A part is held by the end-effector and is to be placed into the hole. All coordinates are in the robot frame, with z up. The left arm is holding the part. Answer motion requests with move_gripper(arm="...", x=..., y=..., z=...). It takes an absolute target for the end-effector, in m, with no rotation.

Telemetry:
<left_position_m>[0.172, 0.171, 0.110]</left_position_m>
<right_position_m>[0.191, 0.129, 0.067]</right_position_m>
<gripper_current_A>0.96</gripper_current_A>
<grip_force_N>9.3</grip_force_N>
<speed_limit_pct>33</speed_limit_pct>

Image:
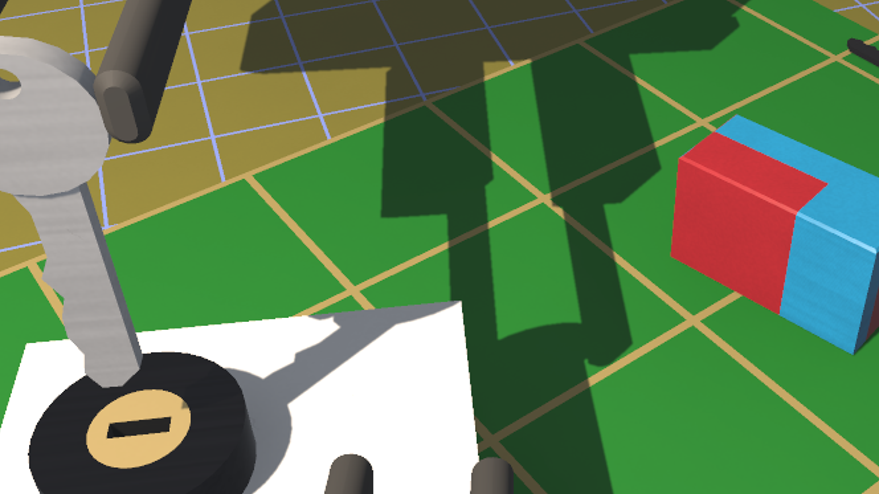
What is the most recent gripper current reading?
0.96 A

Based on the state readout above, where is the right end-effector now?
[0.191, 0.129, 0.067]

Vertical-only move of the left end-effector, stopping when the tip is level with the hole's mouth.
move_gripper(arm="left", x=0.172, y=0.171, z=0.097)
